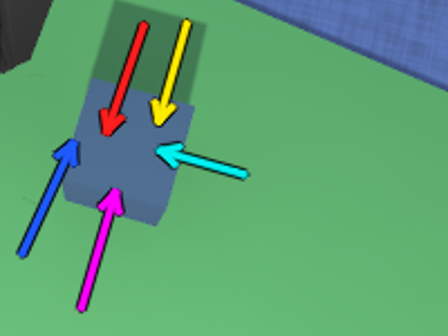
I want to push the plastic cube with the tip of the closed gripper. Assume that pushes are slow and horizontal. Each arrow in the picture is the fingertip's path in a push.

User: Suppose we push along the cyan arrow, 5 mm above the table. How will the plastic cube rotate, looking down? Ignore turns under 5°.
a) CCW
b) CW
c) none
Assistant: a
